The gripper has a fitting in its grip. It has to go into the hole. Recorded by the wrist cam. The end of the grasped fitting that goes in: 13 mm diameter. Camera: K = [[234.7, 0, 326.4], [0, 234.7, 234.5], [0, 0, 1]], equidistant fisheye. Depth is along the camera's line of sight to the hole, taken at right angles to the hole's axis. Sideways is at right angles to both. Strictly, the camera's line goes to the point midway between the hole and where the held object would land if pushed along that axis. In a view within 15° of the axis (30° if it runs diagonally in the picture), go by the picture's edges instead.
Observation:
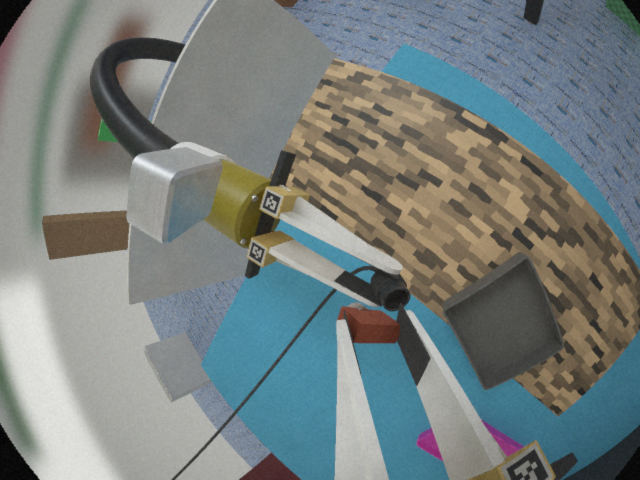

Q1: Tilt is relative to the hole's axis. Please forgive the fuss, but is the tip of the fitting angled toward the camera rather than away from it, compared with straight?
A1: No
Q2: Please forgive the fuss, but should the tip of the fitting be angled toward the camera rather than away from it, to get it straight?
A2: Yes
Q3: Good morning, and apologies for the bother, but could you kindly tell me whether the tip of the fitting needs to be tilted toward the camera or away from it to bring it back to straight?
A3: Toward
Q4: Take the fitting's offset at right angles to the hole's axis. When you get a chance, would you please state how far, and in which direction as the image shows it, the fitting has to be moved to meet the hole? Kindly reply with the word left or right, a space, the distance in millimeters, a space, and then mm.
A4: right 26.3 mm
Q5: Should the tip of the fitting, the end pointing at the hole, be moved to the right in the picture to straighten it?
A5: Yes
